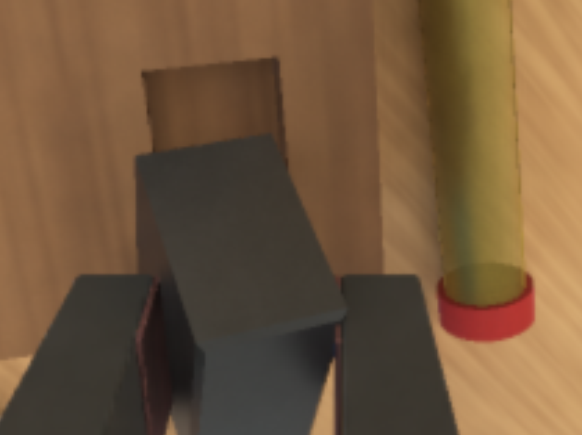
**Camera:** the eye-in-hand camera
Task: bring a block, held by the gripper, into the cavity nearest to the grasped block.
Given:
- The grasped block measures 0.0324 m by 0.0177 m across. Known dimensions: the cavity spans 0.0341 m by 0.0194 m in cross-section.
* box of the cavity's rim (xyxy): [141, 56, 297, 287]
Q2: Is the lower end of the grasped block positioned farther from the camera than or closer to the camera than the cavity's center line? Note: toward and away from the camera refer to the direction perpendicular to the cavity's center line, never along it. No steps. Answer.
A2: farther
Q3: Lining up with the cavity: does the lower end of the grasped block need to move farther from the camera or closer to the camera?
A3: closer
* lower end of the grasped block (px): (197, 219)
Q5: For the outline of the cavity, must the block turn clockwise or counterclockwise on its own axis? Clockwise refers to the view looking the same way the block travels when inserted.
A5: counterclockwise
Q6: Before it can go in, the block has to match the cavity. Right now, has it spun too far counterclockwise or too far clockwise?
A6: clockwise
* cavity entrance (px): (223, 176)
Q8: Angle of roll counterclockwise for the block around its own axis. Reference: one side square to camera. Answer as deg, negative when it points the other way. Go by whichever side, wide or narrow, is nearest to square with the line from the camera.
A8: -14
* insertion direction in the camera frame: [-0.18, -0.41, 0.90]
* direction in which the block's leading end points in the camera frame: [-0.35, -0.77, 0.53]
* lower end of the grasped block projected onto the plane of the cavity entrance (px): (194, 192)
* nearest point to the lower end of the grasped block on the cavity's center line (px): (229, 202)
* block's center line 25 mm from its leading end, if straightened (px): (209, 303)
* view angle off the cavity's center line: 21°
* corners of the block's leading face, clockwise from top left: (140, 154), (262, 134), (244, 271), (141, 293)
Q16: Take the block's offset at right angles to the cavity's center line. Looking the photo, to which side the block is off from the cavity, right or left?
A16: Left
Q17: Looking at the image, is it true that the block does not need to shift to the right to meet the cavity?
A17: No
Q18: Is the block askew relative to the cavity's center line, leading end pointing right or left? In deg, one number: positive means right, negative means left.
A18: -8
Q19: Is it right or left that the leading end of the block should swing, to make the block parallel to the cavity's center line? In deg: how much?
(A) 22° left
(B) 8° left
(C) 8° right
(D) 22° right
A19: C
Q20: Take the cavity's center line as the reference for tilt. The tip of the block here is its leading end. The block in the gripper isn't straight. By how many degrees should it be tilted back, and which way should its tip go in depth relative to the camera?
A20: 30°, tip away from the camera
